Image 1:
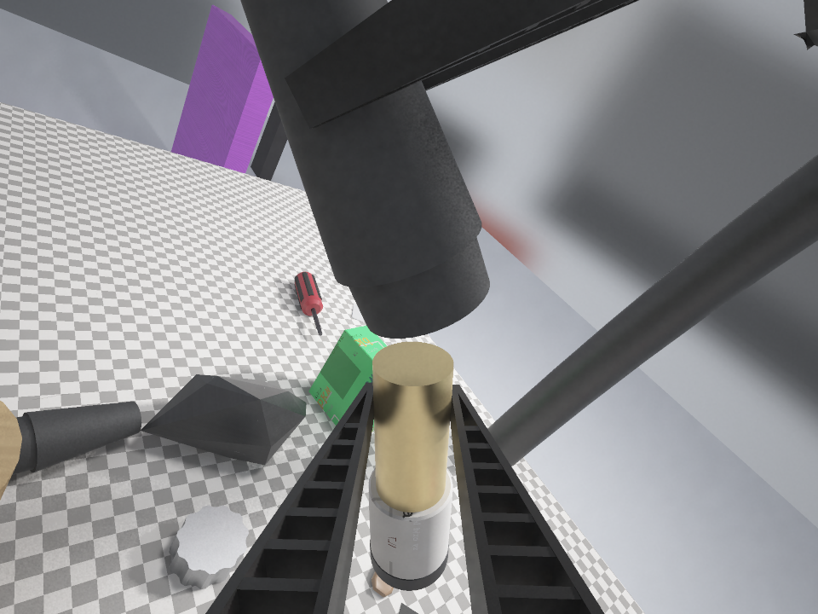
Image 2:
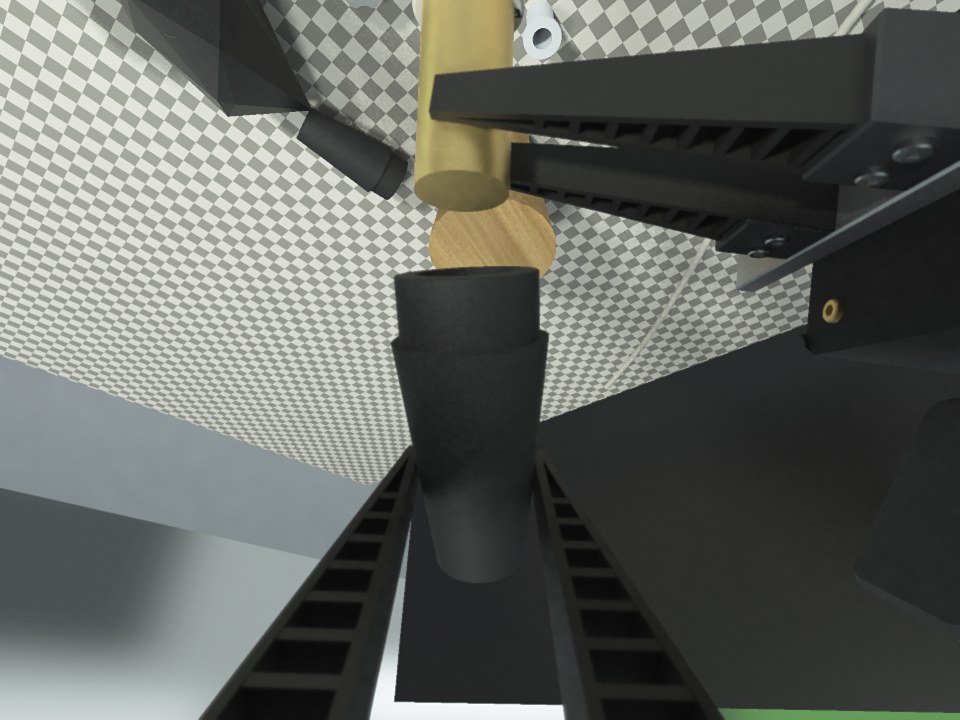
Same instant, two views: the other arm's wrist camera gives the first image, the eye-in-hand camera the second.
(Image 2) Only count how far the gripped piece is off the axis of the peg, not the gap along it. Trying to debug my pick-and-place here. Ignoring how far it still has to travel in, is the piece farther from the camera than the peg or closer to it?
Closer
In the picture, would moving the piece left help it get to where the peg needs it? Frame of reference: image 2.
Yes
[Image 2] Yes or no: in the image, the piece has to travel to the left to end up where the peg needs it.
Yes
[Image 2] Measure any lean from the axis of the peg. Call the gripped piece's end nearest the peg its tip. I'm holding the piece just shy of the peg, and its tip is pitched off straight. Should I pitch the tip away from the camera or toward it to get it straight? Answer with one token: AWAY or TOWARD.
AWAY
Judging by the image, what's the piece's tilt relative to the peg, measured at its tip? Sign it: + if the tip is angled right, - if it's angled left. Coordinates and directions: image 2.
-5°
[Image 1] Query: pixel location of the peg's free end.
x=413, y=361
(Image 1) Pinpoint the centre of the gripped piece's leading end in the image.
x=426, y=300
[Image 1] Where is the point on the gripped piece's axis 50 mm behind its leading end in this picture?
x=324, y=31
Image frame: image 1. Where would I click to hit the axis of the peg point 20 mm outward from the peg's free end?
x=414, y=280
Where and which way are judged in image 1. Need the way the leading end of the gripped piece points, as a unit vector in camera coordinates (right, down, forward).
[0.34, 0.83, 0.44]
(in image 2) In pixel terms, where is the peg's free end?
x=461, y=192
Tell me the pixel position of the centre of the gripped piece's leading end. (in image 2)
x=466, y=271
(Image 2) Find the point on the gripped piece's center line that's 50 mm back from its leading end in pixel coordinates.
x=478, y=511
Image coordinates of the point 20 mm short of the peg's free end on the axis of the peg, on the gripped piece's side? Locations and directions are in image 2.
x=457, y=293
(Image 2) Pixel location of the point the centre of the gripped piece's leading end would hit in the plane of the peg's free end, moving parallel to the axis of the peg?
x=469, y=187
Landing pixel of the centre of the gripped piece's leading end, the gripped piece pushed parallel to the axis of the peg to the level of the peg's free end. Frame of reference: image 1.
x=424, y=366
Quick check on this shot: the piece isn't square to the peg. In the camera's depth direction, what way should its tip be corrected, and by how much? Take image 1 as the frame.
Toward the camera, 3°
